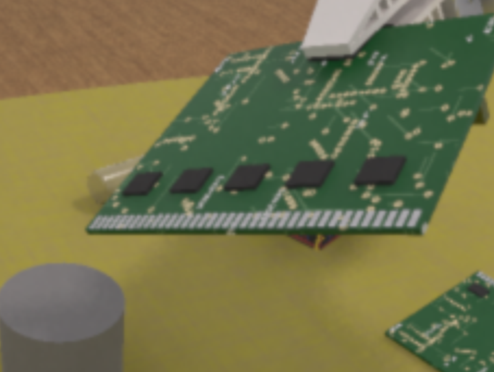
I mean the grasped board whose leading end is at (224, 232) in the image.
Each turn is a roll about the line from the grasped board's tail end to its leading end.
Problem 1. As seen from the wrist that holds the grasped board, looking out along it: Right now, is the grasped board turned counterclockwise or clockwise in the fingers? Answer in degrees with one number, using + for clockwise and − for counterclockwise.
4

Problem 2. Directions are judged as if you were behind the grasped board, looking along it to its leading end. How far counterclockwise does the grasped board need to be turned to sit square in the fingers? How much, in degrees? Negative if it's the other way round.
4

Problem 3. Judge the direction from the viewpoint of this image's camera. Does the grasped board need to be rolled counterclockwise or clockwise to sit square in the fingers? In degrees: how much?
4° clockwise
